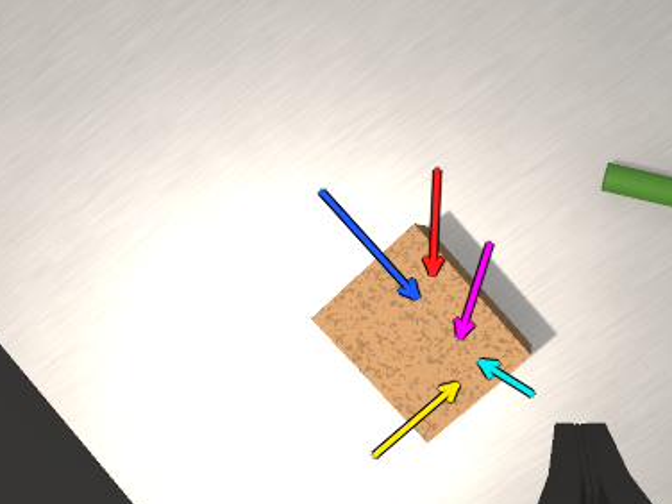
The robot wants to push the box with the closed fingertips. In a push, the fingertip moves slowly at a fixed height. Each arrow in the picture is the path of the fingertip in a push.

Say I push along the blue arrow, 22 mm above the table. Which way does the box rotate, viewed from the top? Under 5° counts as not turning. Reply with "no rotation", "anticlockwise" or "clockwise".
clockwise
